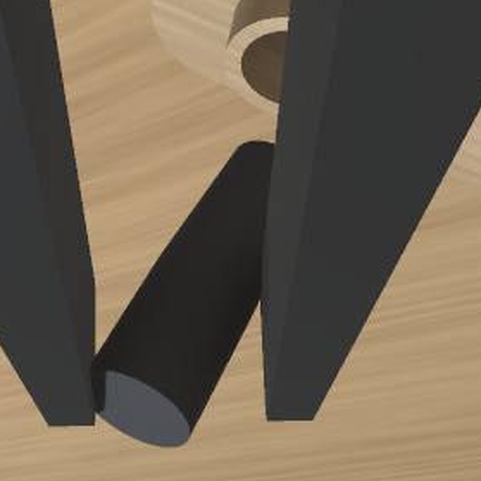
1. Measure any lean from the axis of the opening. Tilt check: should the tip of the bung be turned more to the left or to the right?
left
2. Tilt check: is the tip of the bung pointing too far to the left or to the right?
right
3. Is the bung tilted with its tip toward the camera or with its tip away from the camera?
It's tilted 4° with its tip away from the camera.
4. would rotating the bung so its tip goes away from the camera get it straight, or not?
no
